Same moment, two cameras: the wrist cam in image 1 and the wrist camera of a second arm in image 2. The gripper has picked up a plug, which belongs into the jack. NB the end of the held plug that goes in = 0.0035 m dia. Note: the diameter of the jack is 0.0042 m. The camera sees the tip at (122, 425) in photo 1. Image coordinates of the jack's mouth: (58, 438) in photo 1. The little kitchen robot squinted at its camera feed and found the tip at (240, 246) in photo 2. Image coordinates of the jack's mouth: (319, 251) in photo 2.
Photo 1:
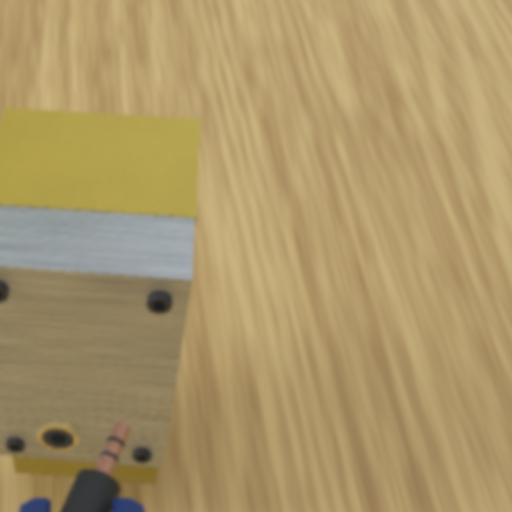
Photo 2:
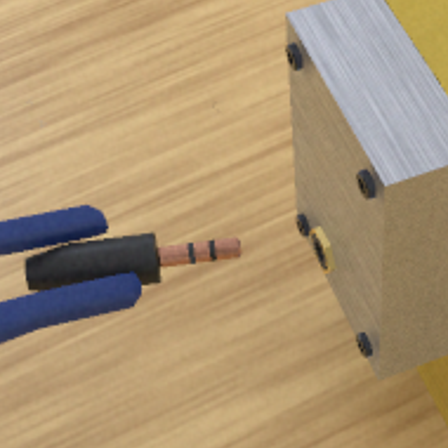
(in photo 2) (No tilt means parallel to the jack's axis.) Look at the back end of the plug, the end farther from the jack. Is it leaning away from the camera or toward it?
Away
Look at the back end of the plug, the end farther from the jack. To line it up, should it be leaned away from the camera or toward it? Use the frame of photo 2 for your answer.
Toward it
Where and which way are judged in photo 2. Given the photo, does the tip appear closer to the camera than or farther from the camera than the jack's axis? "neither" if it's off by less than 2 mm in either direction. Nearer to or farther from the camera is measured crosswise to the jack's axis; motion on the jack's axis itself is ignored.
Closer
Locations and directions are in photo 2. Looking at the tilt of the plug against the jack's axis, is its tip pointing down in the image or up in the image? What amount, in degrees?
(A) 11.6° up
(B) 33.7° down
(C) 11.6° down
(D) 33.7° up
C
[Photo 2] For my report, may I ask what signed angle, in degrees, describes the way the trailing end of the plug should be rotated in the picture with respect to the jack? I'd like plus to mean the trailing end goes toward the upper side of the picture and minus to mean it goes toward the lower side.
-11.6°
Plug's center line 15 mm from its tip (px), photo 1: (96, 487)
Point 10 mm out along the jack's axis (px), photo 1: (53, 473)
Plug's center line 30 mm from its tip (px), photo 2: (63, 270)
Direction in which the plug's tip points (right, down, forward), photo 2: [0.99, -0.13, 0.09]
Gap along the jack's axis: 19.8 mm
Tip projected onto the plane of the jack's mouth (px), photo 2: (350, 209)
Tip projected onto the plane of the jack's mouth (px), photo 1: (130, 348)
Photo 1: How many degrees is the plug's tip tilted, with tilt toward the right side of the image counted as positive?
14.2°
